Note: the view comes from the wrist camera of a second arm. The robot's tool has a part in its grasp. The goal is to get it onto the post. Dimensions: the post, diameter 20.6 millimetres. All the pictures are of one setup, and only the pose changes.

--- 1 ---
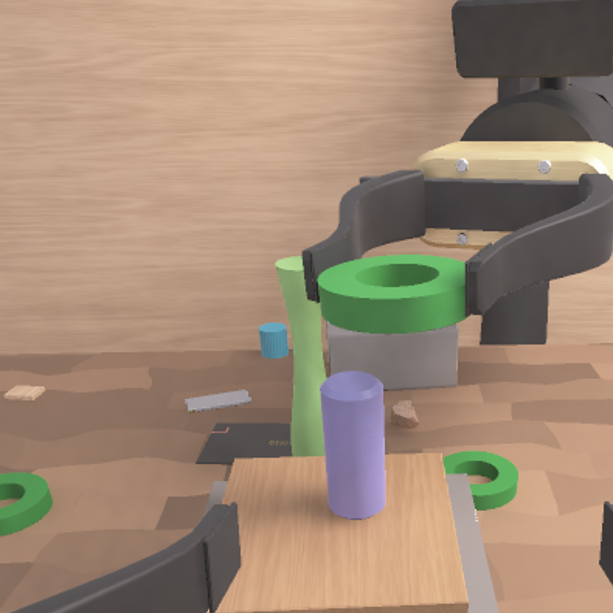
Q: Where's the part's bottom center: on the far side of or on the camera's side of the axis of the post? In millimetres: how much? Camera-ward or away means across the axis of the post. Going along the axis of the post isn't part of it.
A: 8.6 mm to the camera's side
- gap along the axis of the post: 27.4 mm

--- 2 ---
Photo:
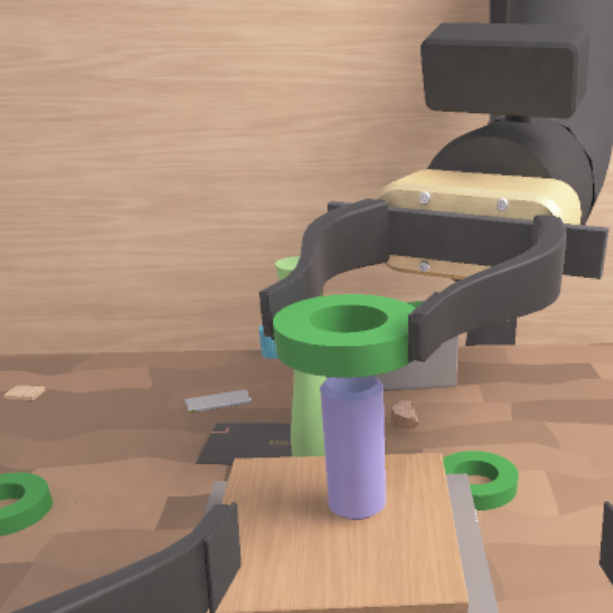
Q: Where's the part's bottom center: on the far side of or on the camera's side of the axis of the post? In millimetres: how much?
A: 0.0 mm
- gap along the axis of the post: 11.6 mm

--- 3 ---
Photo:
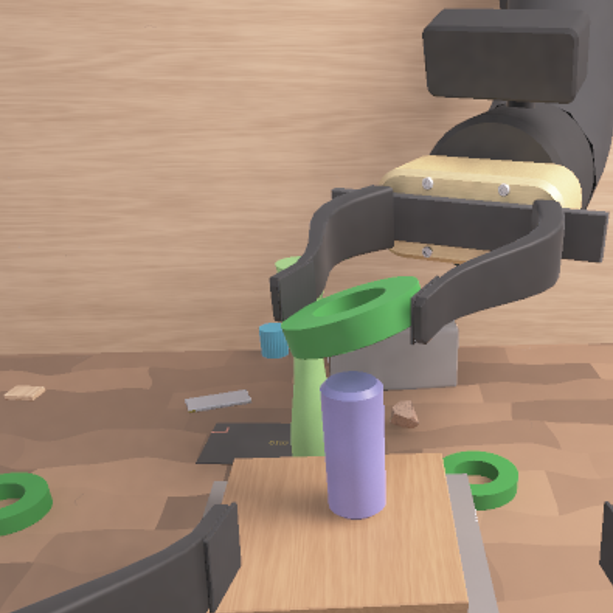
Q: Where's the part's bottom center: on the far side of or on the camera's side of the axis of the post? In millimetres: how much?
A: 7.4 mm to the far side
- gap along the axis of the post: 14.3 mm

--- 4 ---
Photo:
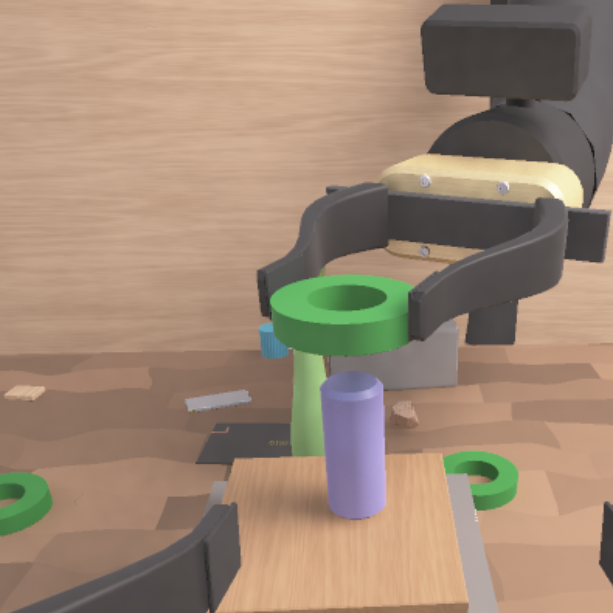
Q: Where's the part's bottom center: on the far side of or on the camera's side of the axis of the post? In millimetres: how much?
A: 0.2 mm to the camera's side
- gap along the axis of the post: 18.2 mm

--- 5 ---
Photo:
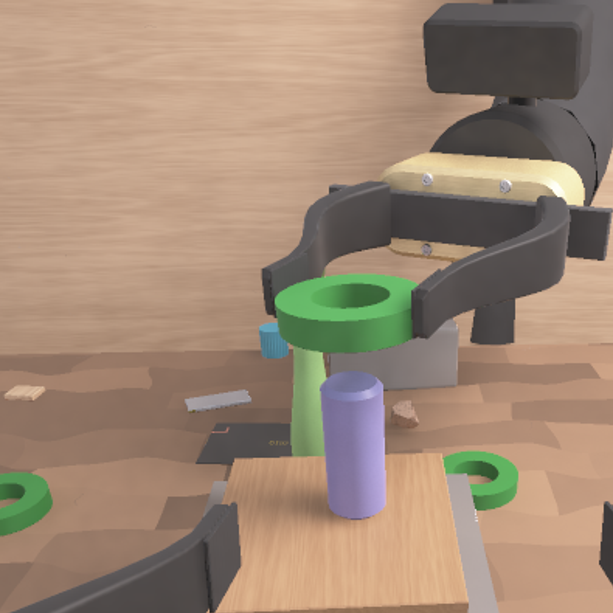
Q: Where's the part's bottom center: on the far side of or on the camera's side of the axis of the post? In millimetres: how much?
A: 1.9 mm to the far side
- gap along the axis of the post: 18.1 mm
